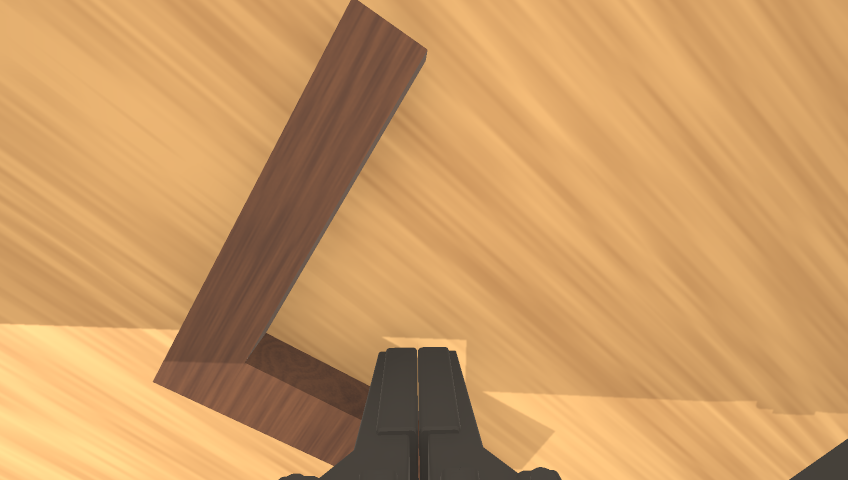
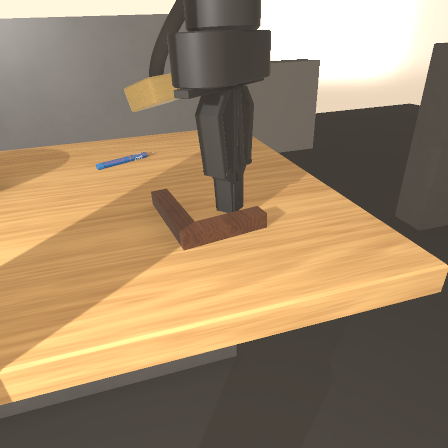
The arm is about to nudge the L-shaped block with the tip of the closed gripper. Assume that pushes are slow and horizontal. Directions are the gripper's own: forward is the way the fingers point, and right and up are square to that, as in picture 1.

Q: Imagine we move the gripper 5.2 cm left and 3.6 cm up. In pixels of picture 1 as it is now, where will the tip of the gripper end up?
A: [223, 270]

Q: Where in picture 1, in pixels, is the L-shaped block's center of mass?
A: [308, 306]

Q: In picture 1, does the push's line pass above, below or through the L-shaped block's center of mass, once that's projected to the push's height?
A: Through it

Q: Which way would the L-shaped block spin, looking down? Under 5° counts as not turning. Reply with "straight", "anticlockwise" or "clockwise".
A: straight
